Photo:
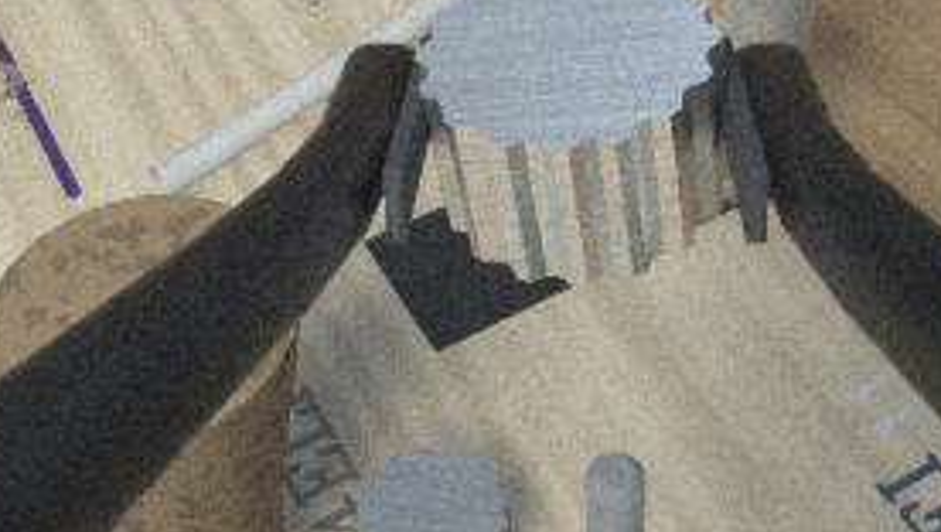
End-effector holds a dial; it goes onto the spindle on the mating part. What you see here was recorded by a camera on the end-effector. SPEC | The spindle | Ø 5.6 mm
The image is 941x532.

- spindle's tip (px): (615, 472)
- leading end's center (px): (586, 177)
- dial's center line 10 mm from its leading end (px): (572, 86)
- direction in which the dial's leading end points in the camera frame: [0.11, 0.77, 0.62]
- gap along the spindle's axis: 31.5 mm
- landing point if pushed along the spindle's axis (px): (585, 400)
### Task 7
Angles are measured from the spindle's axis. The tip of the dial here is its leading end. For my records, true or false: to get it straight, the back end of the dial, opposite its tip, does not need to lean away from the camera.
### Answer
True
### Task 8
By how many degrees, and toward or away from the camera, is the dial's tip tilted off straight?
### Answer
4 degrees, toward the camera.
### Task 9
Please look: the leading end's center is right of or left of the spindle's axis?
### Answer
left
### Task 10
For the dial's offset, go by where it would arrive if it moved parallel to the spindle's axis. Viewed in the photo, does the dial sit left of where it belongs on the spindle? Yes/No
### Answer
Yes
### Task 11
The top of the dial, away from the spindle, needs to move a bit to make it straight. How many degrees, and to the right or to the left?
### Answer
6° to the right
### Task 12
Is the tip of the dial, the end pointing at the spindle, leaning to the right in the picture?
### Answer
Yes
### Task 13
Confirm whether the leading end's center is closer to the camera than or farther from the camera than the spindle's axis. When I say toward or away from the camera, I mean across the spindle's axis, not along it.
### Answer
farther
